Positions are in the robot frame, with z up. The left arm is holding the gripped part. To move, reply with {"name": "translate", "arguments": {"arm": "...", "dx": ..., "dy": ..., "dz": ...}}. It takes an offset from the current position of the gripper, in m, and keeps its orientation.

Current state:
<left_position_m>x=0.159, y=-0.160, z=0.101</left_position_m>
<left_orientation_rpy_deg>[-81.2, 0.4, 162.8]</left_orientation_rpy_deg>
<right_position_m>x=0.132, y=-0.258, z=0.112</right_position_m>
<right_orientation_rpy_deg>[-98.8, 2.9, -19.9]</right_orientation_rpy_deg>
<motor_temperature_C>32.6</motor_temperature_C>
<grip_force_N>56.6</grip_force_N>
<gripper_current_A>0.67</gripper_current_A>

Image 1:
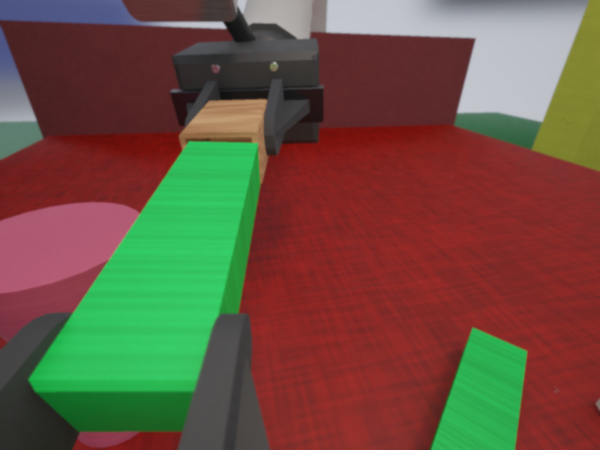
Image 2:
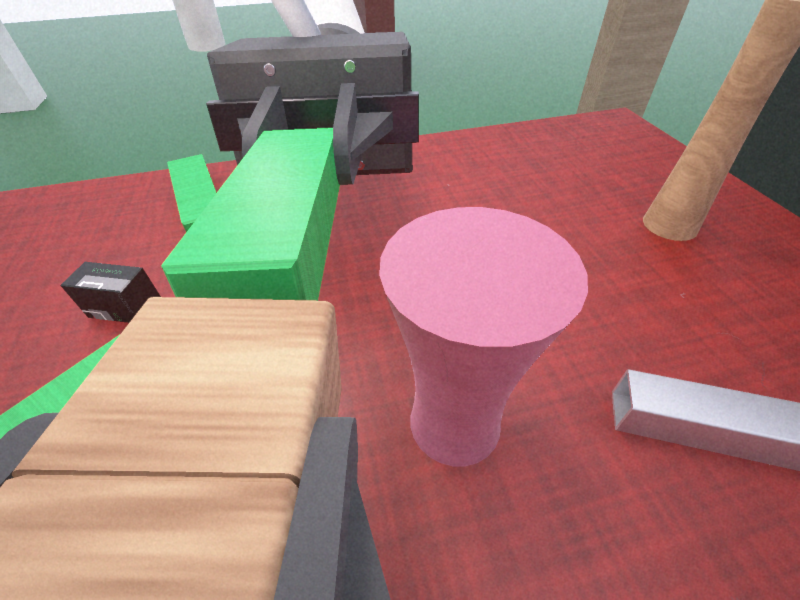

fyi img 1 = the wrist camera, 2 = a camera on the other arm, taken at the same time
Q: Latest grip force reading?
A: 56.6 N
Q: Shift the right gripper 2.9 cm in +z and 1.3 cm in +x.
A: {"name": "translate", "arguments": {"arm": "right", "dx": 0.013, "dy": 0.000, "dz": 0.029}}
